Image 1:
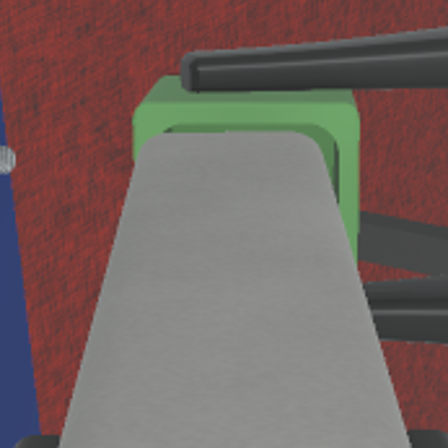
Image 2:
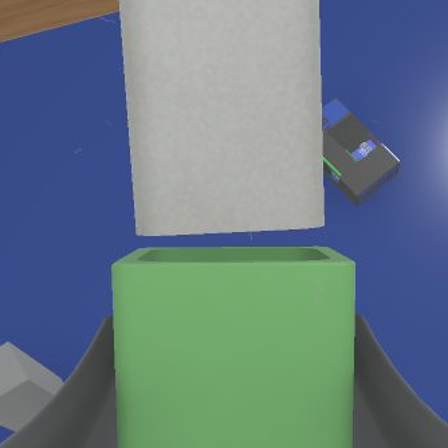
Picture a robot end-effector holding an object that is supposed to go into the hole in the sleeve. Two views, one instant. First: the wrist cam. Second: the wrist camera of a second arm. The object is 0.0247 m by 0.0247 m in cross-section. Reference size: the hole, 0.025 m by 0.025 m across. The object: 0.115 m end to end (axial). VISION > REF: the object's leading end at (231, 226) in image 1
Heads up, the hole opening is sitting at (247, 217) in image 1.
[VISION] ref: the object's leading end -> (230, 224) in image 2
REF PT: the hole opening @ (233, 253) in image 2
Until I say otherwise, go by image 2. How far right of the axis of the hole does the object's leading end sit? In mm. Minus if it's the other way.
-0.4
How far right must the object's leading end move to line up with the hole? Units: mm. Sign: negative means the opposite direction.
0.4
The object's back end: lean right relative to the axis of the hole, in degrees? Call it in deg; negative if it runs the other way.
-2
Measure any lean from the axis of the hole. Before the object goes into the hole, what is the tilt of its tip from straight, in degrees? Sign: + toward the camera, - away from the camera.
-2°
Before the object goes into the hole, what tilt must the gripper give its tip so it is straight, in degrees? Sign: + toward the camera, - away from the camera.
+2°
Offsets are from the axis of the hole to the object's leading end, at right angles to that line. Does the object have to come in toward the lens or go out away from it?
in
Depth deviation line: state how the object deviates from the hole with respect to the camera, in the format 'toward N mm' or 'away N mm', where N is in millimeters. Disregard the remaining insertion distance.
away 2.0 mm
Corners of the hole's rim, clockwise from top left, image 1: (151, 123), (340, 123), (338, 307), (157, 307)
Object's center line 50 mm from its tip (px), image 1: (233, 340)
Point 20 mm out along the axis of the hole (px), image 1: (242, 248)
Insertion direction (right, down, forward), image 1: [0.00, -0.35, 0.94]
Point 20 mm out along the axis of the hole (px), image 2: (232, 105)
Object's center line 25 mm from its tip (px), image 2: (221, 37)
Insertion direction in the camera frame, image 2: [0.01, 0.98, 0.17]
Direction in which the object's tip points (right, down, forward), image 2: [0.05, 0.98, 0.21]
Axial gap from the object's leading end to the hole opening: 4.0 mm
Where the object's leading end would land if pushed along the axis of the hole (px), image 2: (230, 252)
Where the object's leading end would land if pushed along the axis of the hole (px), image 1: (232, 220)
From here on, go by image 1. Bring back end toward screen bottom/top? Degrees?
Toward screen top, 2°
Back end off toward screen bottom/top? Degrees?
Toward screen bottom, 2°
